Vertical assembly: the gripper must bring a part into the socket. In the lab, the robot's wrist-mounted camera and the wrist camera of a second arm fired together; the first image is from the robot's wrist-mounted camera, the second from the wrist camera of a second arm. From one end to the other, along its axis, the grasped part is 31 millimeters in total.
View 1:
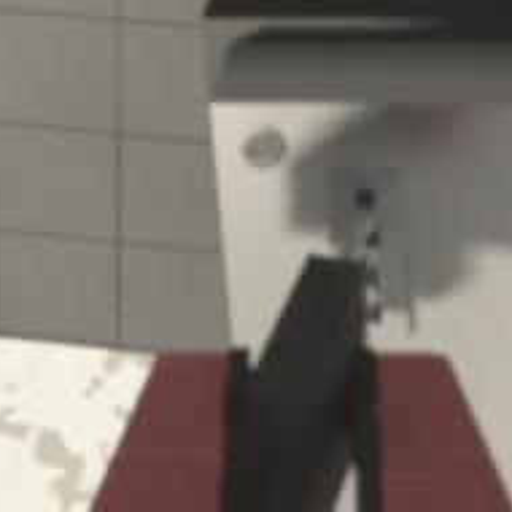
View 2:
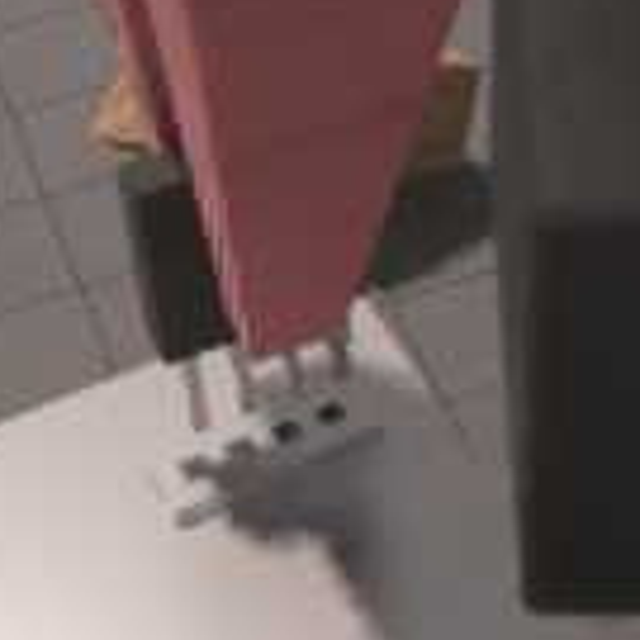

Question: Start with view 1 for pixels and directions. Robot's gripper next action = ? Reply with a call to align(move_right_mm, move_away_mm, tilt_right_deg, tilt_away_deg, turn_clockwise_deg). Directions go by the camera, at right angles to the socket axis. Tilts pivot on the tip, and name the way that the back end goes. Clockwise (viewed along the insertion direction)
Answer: align(0.1, 1.2, 11, -1, -4)
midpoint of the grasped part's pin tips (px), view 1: (364,278)
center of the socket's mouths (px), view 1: (367,258)
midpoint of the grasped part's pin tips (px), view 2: (272,401)
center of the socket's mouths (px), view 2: (263,438)
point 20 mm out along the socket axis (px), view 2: (251,301)
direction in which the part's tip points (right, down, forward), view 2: [0.12, 0.90, 0.43]
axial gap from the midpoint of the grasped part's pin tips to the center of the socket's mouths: 5.1 mm
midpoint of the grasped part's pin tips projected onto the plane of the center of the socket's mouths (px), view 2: (275,434)
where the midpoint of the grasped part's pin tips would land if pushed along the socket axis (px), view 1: (368,249)
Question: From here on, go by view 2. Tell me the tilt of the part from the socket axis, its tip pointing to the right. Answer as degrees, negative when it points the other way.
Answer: 3.7
